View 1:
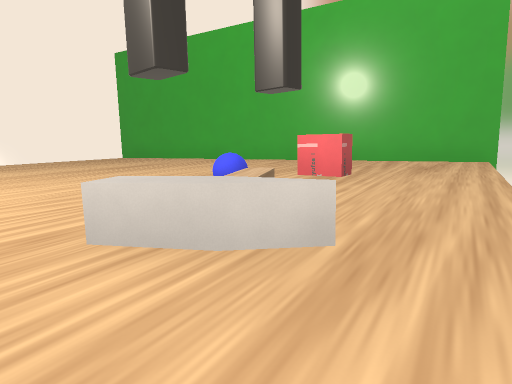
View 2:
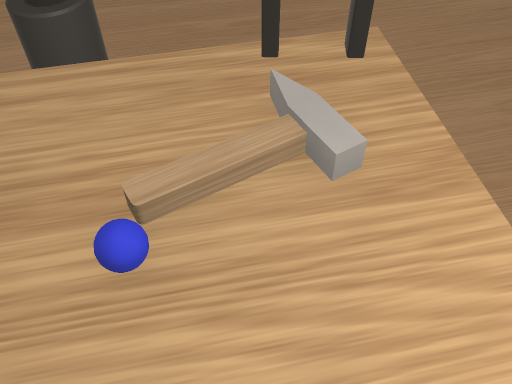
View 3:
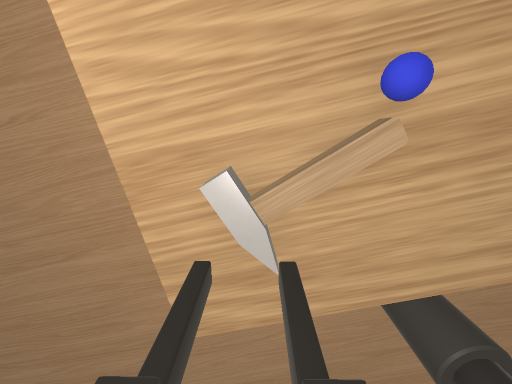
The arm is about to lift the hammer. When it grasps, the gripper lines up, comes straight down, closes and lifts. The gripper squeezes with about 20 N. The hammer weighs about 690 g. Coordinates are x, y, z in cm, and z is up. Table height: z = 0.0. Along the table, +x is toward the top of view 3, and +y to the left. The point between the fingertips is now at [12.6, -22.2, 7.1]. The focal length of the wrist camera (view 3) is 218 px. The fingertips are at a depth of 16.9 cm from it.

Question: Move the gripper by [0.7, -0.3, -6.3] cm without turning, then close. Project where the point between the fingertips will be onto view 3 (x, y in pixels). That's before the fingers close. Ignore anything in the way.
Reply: [251, 229]

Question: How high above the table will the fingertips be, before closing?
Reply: 0.8 cm

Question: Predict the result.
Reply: It's held firmly, and lifts cleanly.

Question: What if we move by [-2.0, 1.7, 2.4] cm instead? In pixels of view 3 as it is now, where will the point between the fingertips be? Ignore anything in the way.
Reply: [219, 318]

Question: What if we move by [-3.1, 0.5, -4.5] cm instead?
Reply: [243, 271]

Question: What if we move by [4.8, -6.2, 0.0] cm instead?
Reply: [330, 214]
